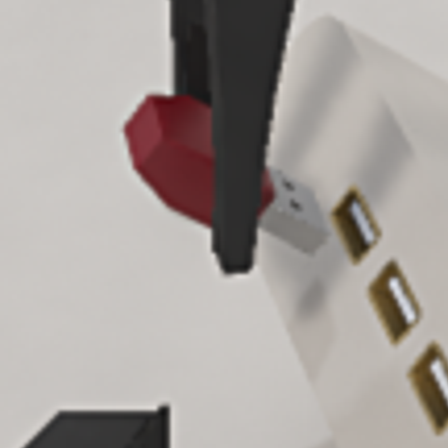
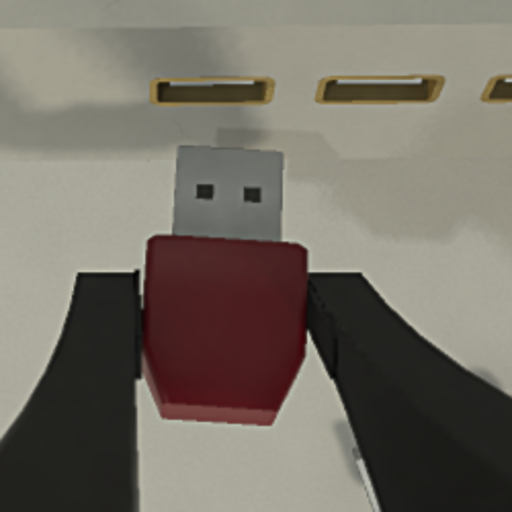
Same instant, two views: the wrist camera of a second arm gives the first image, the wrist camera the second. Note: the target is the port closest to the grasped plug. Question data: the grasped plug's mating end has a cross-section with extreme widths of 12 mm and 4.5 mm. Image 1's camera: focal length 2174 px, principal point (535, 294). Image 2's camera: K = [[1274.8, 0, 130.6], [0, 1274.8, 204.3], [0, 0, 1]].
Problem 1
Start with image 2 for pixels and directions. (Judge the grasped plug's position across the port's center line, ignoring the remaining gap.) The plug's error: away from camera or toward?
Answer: Away from the camera.
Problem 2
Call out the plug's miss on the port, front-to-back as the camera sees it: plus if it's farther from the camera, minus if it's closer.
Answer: +2 mm
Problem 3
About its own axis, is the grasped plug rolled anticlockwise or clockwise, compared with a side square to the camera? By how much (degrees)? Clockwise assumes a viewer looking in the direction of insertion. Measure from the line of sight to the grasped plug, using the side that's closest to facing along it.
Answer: clockwise, 3.0°
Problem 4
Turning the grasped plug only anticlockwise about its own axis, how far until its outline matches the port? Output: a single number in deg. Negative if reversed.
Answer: +1.2
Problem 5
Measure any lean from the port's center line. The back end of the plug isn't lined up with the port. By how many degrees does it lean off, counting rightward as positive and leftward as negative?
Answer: -3.9°
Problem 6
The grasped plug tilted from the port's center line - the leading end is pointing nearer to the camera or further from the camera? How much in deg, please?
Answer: further, 0.6°
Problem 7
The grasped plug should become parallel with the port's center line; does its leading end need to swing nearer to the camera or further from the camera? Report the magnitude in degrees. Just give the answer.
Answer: nearer, 0.6°
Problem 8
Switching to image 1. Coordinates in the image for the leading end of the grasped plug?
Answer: (313, 223)
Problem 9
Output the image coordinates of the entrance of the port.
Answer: (355, 224)
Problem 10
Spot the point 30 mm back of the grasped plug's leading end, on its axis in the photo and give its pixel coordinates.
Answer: (143, 132)
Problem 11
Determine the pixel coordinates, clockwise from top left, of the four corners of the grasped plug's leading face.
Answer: (314, 189), (331, 235), (312, 257), (295, 211)
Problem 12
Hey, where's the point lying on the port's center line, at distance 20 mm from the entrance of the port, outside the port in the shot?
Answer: (249, 172)
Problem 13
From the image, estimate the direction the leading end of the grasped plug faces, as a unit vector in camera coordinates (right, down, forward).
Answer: [0.72, 0.40, 0.57]
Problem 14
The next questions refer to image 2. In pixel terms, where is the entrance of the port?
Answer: (211, 91)
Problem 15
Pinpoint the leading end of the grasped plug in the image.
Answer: (229, 155)
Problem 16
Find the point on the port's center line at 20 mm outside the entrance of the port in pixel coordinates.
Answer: (216, 253)
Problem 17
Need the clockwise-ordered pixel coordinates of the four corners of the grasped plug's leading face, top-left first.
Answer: (177, 143), (283, 150), (279, 167), (176, 160)
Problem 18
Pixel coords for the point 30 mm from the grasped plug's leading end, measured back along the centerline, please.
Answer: (218, 412)
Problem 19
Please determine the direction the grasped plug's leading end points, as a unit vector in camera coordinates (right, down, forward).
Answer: [0.07, -0.92, 0.39]
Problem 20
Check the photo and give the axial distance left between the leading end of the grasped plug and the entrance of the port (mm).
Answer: 7 mm
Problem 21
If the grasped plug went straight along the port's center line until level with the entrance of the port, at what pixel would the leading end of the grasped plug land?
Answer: (227, 98)
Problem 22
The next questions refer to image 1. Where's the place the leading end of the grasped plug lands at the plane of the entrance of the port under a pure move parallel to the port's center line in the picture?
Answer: (351, 241)
